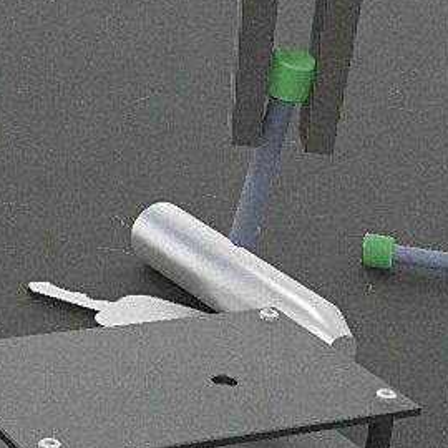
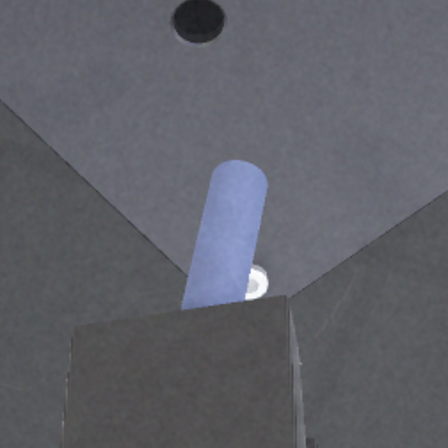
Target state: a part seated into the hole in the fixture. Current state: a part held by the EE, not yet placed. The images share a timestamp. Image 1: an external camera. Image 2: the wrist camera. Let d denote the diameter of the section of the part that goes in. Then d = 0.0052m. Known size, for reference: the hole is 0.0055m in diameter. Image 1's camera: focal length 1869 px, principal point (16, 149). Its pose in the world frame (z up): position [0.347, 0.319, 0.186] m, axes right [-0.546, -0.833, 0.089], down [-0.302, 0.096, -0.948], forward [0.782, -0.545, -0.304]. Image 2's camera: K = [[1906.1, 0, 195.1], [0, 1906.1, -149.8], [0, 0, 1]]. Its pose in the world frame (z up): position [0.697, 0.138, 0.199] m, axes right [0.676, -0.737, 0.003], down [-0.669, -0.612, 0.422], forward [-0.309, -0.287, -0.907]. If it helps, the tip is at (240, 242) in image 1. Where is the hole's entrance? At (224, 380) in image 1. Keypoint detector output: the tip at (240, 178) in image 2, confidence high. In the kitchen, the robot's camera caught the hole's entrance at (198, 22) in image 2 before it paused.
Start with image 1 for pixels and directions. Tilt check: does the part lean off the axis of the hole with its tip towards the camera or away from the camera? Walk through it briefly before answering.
If it were straight, the part would be seen about 70° from end-on
It's seen about 60° from end-on
Its back end leans 70 - 60 = 10° towards the camera, so its tip points away from the camera
Answer: away
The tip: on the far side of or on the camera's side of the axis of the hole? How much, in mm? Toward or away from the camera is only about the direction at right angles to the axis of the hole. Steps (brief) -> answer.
Image 1: tip at (240, 242), hole at (224, 380)
Image 2: tip at (240, 178), hole at (198, 22)
Let g be the gap along the axis, d the offset away from image 1's camera, and s the offset to the right in image 1
s ≈ -0.6 mm
In image 1 it looks 29.2 mm out along the axis: 0.91 g + 0.41 d = 29.2
In image 2 it looks 3.7 mm across the axis (right is positive): 1.0 d + 0.08 s = 3.7
Solving: g = 30.4 mm, d = 3.7 mm
Answer: far side, 3.7 mm
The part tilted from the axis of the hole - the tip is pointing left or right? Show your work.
Tip at (240, 242)
30 mm back along its center line: (276, 120)
If it were straight, that would be at (258, 107)
The difference has a component of 19.1 px right
At about 4.91 px/mm, that's 19.1 / 4.91 = 3.9 mm
Its back end leans asin(3.9 / 30) = 7° that way, so its tip points left
Answer: left
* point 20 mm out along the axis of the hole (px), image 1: (236, 294)
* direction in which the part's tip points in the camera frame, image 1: [-0.19, 0.85, 0.48]
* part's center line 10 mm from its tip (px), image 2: (223, 255)
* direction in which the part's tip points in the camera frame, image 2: [0.17, -0.54, 0.82]
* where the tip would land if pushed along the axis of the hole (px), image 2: (233, 15)
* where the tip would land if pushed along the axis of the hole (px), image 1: (223, 372)
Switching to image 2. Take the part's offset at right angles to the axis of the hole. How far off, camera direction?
0.8 mm too close to the camera.
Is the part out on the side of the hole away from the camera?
No
